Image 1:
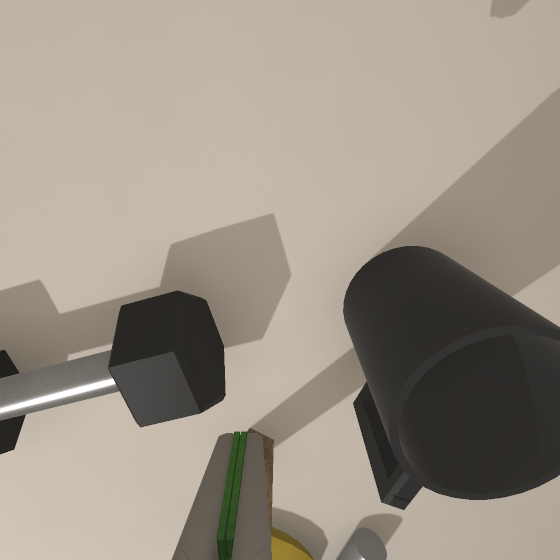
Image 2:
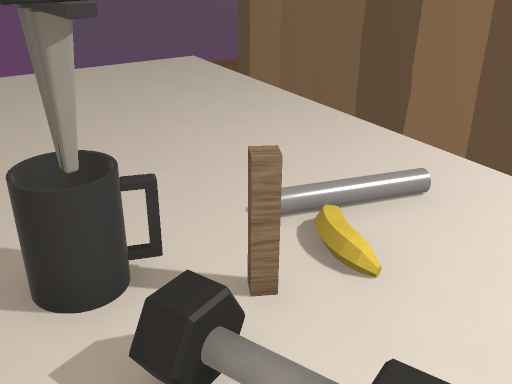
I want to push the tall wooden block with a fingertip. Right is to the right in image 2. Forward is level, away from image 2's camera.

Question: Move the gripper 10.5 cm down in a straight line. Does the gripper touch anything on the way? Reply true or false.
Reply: false
